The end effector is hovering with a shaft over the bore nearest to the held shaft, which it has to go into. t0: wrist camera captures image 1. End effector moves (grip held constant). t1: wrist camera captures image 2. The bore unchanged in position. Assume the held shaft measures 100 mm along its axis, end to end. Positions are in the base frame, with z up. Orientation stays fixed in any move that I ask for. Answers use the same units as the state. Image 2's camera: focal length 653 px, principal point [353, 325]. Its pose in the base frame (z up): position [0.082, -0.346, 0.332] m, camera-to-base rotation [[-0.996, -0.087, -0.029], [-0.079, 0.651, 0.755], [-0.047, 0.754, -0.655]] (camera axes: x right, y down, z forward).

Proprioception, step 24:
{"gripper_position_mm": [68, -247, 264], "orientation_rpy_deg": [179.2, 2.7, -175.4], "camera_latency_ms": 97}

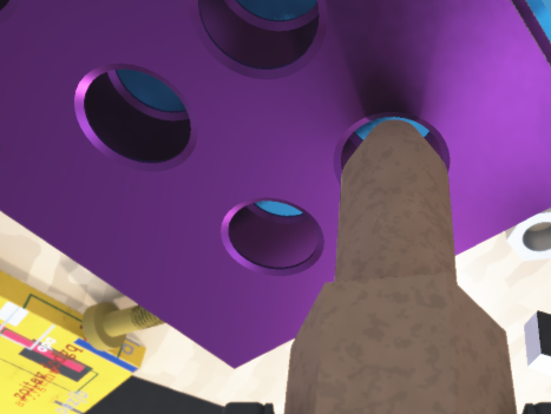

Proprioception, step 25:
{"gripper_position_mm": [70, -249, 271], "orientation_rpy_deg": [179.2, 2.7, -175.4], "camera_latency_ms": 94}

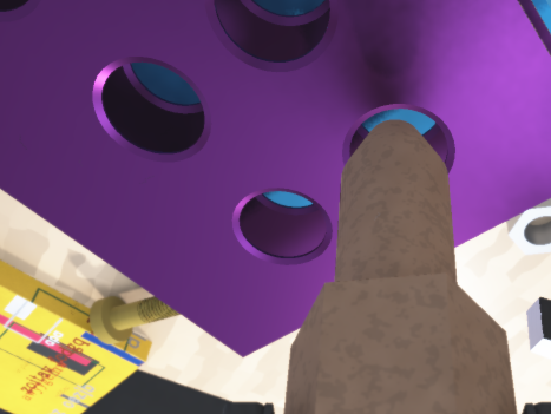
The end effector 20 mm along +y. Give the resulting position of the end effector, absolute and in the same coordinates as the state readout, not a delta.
[70, -229, 271]
